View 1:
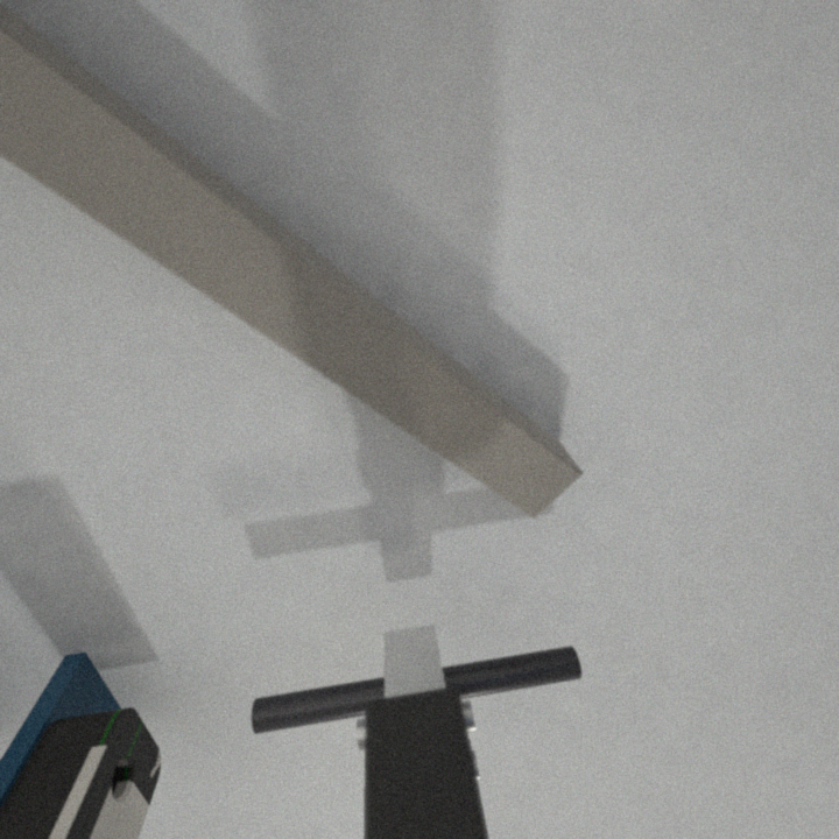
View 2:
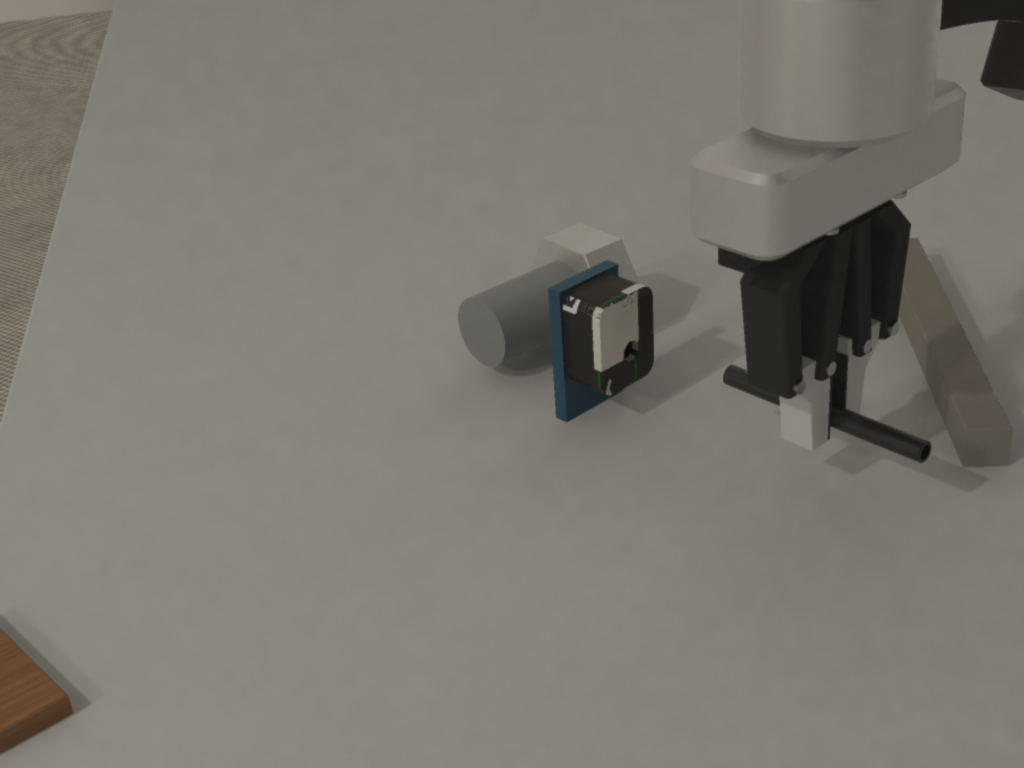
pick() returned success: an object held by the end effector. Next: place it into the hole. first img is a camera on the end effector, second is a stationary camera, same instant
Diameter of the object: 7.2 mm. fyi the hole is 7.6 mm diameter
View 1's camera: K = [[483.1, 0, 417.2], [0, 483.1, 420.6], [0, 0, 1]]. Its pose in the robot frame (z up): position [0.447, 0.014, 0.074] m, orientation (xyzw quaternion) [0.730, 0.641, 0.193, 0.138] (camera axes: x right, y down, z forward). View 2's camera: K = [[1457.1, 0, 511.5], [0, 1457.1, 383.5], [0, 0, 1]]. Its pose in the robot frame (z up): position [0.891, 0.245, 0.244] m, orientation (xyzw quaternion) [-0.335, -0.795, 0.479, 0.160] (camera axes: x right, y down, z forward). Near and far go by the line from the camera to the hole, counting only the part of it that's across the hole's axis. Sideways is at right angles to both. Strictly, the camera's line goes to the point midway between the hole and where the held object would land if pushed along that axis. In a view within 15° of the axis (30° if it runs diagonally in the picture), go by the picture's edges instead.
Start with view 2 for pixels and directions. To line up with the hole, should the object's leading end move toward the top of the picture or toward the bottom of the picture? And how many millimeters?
down, 5.2 mm
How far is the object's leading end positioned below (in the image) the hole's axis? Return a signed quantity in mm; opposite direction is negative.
-5.2
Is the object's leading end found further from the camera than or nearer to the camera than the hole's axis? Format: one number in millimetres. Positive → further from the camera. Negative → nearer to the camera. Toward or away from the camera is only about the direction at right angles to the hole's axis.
10.5
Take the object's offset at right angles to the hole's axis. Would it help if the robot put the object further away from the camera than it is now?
No
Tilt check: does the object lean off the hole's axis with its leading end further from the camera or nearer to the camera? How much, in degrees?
0.0°
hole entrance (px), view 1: (123, 777)
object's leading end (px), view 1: (256, 715)
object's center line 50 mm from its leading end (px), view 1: (470, 679)
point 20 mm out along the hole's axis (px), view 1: (209, 763)
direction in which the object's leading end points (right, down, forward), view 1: [-0.99, 0.14, -0.04]
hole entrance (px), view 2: (632, 351)
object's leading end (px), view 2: (729, 374)
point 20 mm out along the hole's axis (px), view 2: (676, 369)
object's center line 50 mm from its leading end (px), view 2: (854, 424)
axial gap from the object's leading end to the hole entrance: 33.6 mm
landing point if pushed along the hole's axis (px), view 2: (654, 344)
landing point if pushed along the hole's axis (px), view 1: (107, 740)
